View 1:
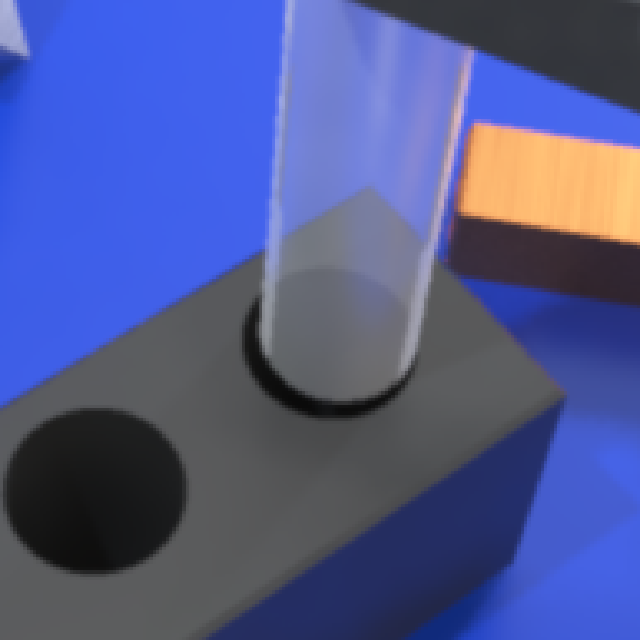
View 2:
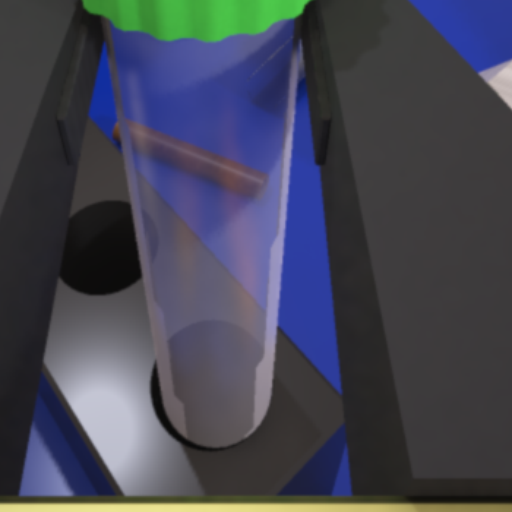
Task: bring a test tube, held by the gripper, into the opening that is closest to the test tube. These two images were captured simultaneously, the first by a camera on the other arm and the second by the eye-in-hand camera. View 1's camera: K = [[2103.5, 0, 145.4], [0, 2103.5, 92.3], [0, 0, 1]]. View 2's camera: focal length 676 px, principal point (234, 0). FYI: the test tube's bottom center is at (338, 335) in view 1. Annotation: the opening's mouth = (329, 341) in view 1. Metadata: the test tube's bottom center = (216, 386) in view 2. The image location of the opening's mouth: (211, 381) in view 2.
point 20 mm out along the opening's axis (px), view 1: (338, 274)
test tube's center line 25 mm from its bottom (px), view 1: (349, 250)
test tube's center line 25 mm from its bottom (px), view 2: (214, 335)
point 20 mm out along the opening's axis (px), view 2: (209, 341)
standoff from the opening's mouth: 0.2 mm
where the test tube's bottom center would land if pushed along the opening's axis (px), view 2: (216, 387)
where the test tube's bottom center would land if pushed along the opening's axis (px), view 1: (337, 336)
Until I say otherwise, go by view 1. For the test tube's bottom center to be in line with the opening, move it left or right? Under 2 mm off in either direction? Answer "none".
none
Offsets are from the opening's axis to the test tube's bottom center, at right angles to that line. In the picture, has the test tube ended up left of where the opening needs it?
No
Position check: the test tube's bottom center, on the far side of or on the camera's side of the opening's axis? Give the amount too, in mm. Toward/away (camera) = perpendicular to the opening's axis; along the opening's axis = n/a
1.3 mm to the far side
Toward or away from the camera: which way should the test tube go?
Toward the camera
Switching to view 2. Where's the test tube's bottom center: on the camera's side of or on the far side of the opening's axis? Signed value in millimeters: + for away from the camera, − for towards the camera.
-1.4
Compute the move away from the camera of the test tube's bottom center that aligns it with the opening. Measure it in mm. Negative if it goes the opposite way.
1.4
